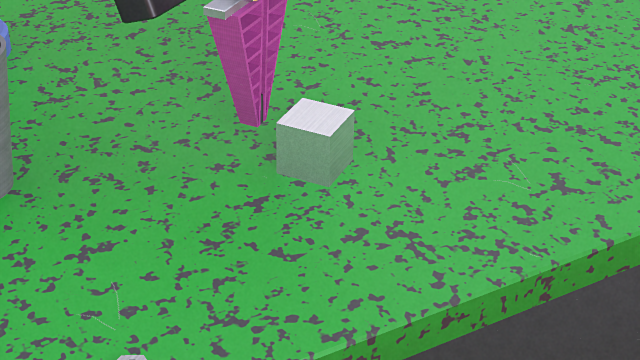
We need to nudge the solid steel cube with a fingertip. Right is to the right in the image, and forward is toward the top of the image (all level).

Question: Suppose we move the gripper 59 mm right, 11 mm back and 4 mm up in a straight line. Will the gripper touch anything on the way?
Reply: Yes
